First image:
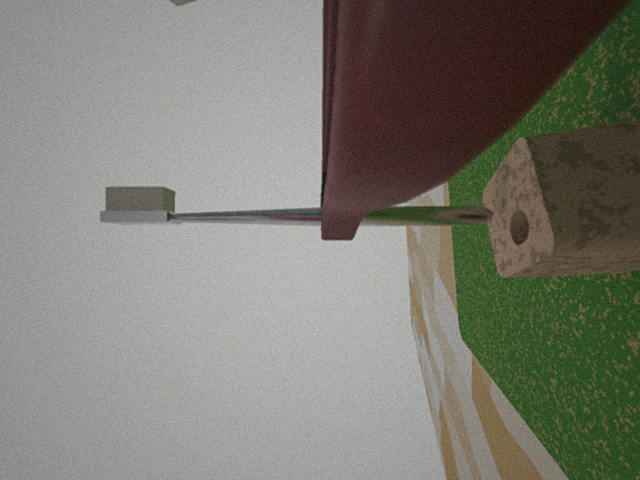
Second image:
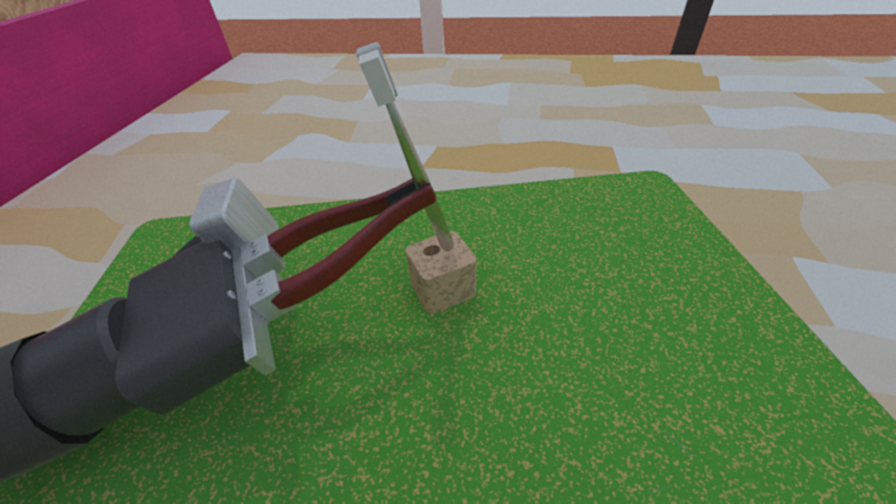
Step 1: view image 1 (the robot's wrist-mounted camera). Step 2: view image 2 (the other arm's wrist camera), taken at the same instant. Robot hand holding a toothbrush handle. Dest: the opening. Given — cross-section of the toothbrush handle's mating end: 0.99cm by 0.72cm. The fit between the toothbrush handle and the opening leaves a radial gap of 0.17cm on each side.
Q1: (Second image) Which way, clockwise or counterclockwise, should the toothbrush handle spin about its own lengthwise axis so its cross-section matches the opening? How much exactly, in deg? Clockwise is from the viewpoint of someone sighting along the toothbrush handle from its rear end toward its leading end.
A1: Counterclockwise, 17°
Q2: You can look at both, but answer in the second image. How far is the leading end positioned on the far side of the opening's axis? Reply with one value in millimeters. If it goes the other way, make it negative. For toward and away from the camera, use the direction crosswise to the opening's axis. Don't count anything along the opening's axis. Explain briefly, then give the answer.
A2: The second image: leading end at (449, 248), opening at (431, 250)
The first image: leading end at (487, 215), opening at (518, 227)
Let g be the gap along the axis, d the offset away from the second image's camera, and s the offset to the right in the second image
s ≈ 12.5 mm
In the second image it looks 0.0 mm out along the axis: 0.73 g + 0.68 d - 0.02 s = 0.0
In the first image it looks -5.4 mm across the axis (down is positive): 1.0 d - 0.06 s = -5.4
Solving: g = 4.7 mm, d = -4.6 mm
Final answer: -4.6
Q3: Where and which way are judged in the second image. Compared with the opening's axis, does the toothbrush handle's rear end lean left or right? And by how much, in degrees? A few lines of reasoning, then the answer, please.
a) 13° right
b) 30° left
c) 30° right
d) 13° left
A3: Leading end at (449, 248)
50 mm back along its center line: (428, 197)
If it were straight, that would be at (445, 189)
The difference has a component of 18.2 px left
At about 1.61 px/mm, that's 18.2 / 1.61 = 11.3 mm
Its rear end leans asin(11.3 / 50) = 13° that way, so its leading end points right
Final answer: d
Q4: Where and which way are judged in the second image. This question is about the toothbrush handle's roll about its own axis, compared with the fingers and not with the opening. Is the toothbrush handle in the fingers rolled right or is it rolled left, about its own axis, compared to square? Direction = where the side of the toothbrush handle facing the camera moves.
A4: Left
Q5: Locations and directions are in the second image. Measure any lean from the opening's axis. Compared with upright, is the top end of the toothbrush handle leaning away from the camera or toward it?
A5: toward
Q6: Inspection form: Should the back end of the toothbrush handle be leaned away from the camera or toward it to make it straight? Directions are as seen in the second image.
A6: The back end should be leaned 5° away from the camera.
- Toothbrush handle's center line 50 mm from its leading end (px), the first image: (354, 216)
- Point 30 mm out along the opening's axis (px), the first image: (421, 235)
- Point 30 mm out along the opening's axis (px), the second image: (428, 217)
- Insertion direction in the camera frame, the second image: [0.05, 0.73, 0.69]
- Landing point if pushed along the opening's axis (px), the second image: (449, 253)
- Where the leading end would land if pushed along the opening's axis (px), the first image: (501, 214)
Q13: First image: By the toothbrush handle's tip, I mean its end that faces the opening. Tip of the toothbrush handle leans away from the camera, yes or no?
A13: Yes
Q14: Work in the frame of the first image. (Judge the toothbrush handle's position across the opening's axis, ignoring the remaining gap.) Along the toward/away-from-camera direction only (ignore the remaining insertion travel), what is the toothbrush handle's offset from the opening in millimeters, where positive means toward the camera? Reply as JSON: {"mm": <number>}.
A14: {"mm": -12.3}
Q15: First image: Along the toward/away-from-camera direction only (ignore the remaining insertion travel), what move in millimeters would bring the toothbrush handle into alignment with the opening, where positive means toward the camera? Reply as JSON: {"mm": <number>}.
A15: {"mm": 12.3}
